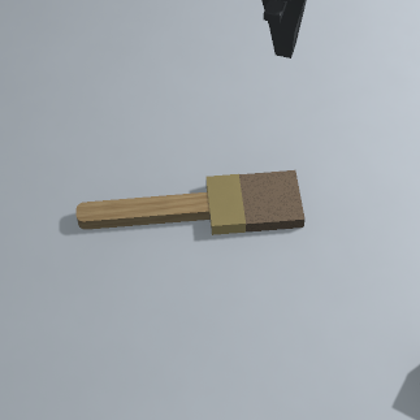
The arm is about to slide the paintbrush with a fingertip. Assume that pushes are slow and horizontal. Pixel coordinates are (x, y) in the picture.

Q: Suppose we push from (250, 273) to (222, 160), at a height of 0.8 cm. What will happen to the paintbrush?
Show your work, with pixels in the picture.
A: In the picture, it goes mostly up.
The center of mass is at (210, 205).
The push's line passes right of the center of mass.
Pushing up, right of the center of mass, turns it counterclockwise.
Answer: It slides, and turns counterclockwise by about 40° (seen from above).
